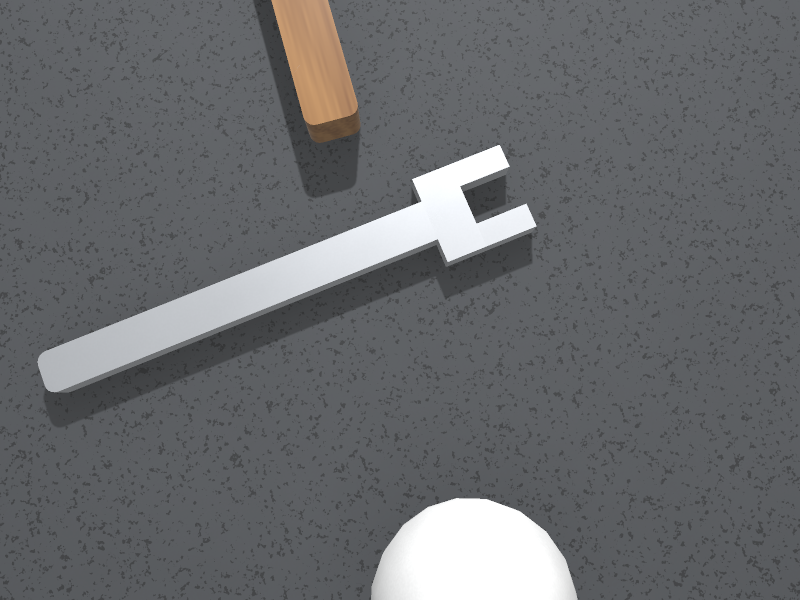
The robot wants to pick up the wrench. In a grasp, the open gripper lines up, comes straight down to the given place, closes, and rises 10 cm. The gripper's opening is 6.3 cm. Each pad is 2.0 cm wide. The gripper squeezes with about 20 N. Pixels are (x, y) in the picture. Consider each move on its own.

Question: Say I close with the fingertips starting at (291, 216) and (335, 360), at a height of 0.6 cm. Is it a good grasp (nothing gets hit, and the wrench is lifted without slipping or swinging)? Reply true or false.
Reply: true

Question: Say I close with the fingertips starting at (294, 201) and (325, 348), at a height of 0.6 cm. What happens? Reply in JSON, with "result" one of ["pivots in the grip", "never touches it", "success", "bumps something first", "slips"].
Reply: {"result": "success"}

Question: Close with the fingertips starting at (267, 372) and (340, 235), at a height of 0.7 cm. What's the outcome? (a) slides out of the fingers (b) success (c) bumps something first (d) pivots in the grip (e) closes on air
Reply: c

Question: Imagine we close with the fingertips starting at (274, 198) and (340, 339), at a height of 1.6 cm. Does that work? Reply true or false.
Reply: false

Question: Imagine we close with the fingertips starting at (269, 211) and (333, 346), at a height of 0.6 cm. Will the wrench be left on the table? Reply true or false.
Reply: false

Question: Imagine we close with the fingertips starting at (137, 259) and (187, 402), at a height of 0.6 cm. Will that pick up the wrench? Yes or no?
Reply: Yes

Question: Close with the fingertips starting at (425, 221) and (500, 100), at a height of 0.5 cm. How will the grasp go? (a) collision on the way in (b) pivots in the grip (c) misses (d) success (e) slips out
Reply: a

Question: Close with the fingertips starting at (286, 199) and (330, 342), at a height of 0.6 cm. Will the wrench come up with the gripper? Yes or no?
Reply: Yes
